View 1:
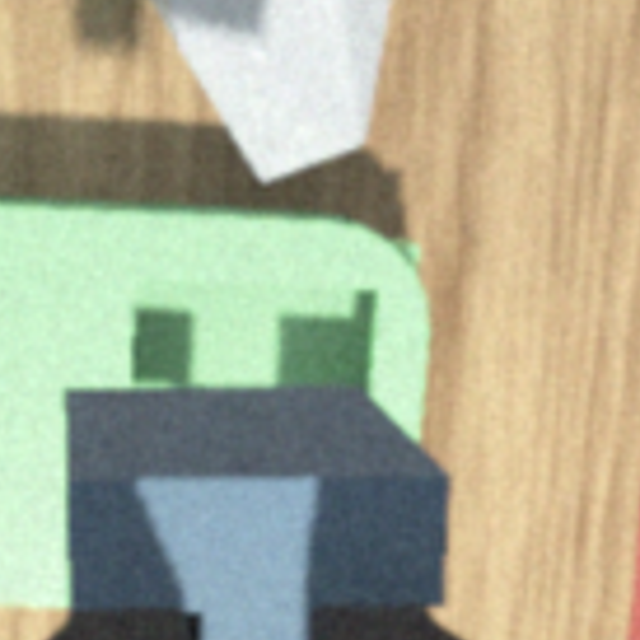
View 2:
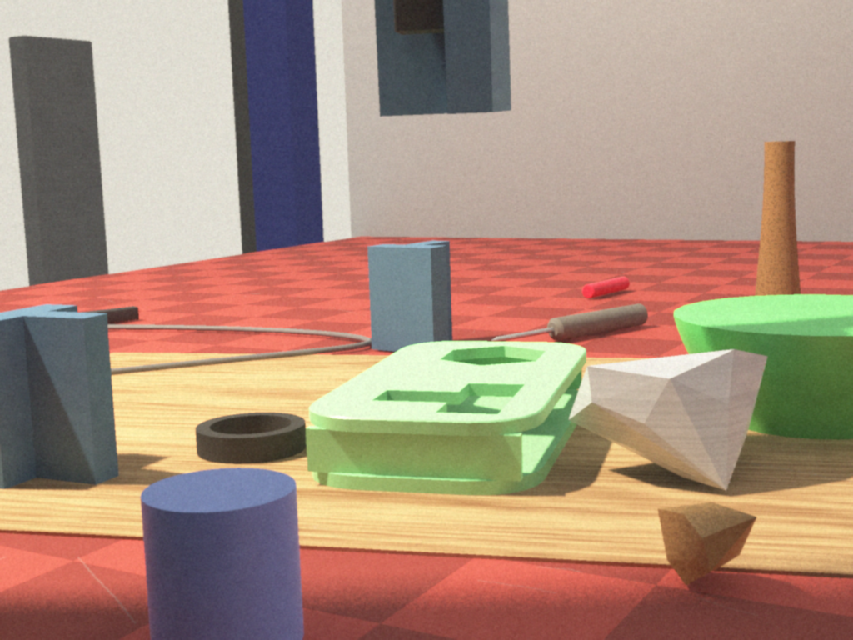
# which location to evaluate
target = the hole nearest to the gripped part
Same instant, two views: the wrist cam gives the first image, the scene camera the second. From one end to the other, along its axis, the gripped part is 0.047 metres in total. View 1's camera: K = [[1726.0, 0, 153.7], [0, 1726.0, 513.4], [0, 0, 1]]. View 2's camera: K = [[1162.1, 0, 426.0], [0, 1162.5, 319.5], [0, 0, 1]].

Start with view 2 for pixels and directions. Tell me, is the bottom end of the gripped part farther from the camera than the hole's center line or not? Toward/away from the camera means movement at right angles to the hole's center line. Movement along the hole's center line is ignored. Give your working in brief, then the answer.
Leading end at (442, 113), hole at (444, 396)
Gap along the axis ≈ 79.5 mm
Pushed straight in, it lands at (451, 389)
Its miss has a component of 7.0 px farther from the camera
Scale that way ≈ 0.72 px/mm
Offset = 7.0 / 0.72 = 9.7 mm
Answer: yes
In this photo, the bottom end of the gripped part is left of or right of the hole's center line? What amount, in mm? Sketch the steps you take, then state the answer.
Leading end at (442, 113), hole at (444, 396)
Gap along the axis ≈ 79.5 mm
Pushed straight in, it lands at (451, 389)
Its miss has a component of 6.5 px right
Scale that way ≈ 3.46 px/mm
Offset = 6.5 / 3.46 = 1.9 mm
Answer: right, 1.9 mm
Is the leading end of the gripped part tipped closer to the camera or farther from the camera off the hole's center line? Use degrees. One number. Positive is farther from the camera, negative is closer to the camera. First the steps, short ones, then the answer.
If it were straight, the gripped part would be seen about 92° from end-on
It's seen about 89° from end-on
Its tail end leans 92 - 89 = 3° closer to the camera, so its leading end points farther from the camera
Answer: 3
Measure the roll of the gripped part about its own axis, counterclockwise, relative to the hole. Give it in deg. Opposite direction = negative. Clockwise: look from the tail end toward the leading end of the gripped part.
3
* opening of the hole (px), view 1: (249, 404)
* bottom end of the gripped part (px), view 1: (211, 530)
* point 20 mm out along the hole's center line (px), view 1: (258, 429)
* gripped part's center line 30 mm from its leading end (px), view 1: (237, 606)
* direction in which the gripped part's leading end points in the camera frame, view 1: [-0.05, -0.25, 0.97]
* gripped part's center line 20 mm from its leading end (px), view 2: (439, 41)
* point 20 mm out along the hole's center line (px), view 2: (442, 327)
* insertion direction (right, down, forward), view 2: [0.03, 0.99, 0.15]
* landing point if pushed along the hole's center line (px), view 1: (188, 405)
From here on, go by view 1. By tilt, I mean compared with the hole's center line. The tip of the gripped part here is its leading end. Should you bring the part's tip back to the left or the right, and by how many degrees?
The right, 2°
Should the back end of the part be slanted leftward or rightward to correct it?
It should be slanted leftward.
